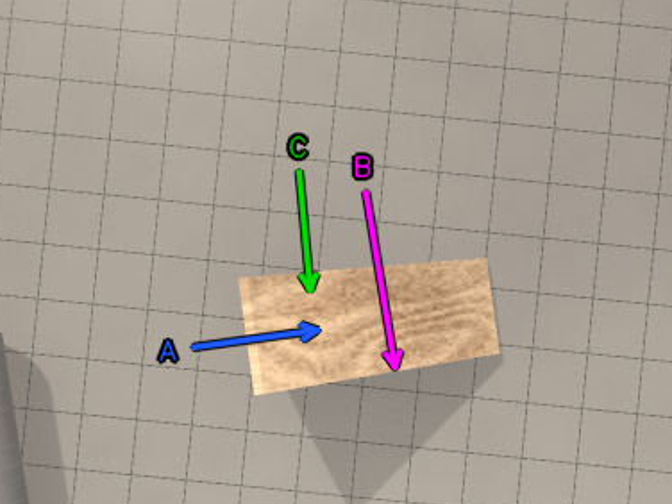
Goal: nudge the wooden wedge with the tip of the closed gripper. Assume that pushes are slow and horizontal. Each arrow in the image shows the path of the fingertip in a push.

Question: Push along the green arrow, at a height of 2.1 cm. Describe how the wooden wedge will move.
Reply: It slides, and turns counterclockwise by about 15° (seen from above).
